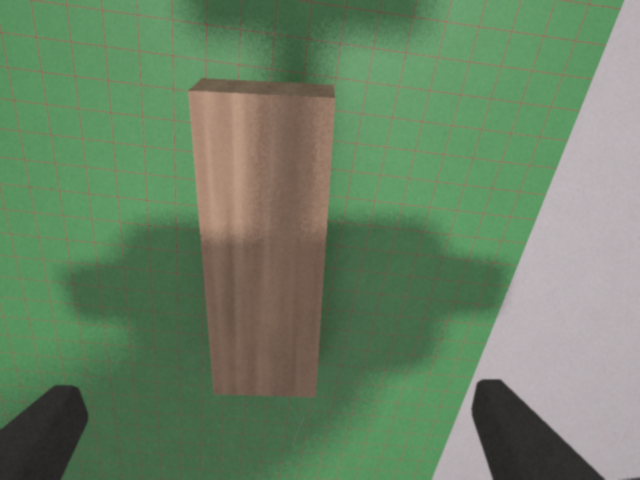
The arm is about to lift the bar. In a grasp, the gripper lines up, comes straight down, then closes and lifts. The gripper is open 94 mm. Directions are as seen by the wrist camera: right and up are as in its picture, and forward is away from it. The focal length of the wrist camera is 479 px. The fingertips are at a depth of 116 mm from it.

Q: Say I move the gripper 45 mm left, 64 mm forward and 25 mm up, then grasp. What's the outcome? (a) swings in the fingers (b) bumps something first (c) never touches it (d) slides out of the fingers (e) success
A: b

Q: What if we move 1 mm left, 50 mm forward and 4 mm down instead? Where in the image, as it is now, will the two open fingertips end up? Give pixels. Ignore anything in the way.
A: (153, 364) and (425, 360)

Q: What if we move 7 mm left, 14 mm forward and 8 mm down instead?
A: (85, 412) and (432, 407)

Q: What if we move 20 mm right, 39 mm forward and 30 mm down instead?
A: (206, 454) and (498, 450)

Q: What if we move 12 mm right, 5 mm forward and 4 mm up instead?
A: (142, 377) and (514, 372)

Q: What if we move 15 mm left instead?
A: (20, 401) and (410, 396)
